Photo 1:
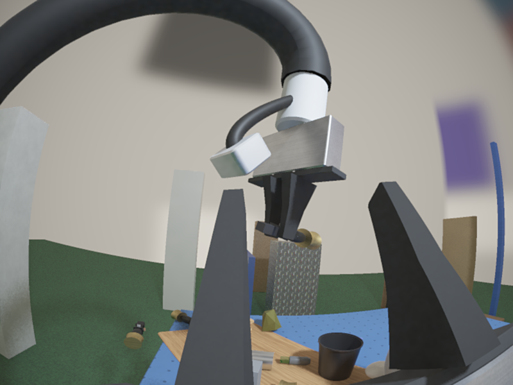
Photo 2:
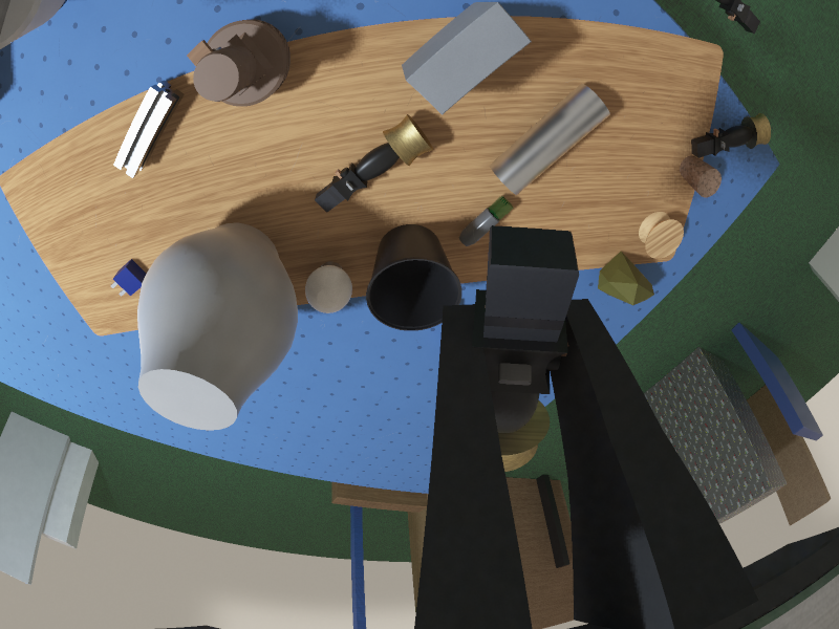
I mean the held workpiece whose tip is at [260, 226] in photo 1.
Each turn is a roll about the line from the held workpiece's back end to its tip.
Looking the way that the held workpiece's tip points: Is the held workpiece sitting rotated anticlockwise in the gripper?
Yes

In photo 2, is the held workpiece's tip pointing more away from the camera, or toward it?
Toward

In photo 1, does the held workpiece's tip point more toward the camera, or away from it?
Toward

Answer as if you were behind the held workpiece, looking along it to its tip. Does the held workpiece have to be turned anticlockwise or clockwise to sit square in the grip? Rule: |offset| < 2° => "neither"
Clockwise
